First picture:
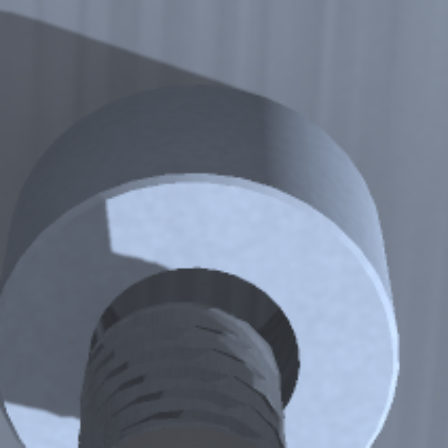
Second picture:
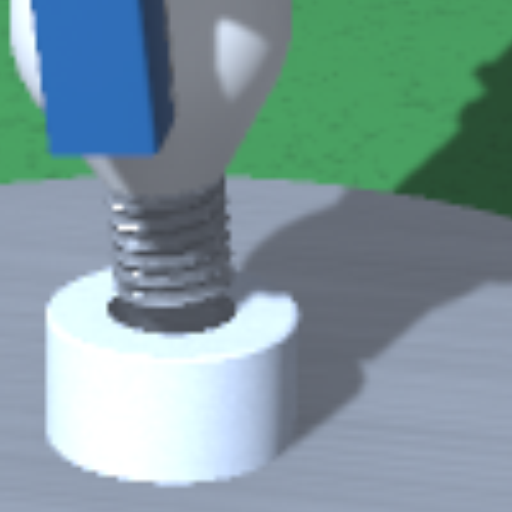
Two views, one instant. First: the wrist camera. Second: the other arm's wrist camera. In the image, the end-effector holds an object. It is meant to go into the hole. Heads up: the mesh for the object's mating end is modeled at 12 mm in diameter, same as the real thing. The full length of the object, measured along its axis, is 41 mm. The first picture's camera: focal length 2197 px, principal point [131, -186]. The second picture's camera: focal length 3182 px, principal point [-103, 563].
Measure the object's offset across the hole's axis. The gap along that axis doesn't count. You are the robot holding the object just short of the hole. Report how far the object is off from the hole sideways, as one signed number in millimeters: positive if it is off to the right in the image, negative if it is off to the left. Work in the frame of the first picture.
-0.8 mm
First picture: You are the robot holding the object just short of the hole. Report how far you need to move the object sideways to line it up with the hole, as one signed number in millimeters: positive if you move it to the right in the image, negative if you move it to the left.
+0.8 mm
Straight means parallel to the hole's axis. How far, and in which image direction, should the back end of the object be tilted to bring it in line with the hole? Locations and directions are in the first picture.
1.9° to the left
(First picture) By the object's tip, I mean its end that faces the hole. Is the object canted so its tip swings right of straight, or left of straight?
Left
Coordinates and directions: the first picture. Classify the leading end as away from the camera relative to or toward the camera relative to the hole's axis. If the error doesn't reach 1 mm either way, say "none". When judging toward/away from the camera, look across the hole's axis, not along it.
none
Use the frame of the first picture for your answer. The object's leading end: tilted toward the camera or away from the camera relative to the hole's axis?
toward
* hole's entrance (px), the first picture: [194, 361]
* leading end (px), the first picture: [180, 379]
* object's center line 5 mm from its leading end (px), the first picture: [182, 433]
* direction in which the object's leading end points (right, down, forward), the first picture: [0.00, -0.38, 0.92]
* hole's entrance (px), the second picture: [172, 308]
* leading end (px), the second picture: [174, 286]
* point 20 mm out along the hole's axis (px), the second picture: [175, 114]
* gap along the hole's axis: 2.0 mm
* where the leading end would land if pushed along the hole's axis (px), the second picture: [173, 305]
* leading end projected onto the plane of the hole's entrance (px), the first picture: [180, 361]
